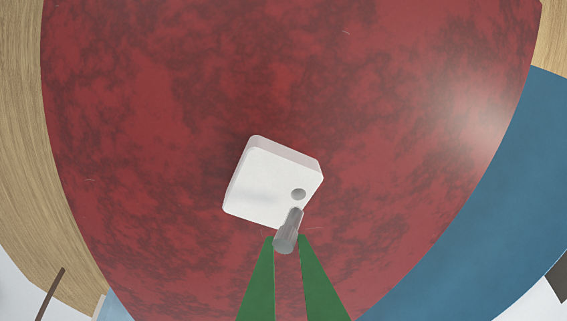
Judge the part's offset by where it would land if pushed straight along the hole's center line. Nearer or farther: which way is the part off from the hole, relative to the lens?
Farther
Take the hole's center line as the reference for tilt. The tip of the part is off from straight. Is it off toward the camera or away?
away
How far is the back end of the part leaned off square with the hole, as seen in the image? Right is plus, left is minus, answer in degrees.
-17°
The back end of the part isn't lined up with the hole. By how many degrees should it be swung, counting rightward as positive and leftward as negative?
+17°
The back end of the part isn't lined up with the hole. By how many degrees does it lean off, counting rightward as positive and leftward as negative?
-17°
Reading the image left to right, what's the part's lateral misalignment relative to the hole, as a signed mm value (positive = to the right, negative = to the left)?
-3.1 mm
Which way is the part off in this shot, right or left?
It's off to the left.
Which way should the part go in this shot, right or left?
It should go right.
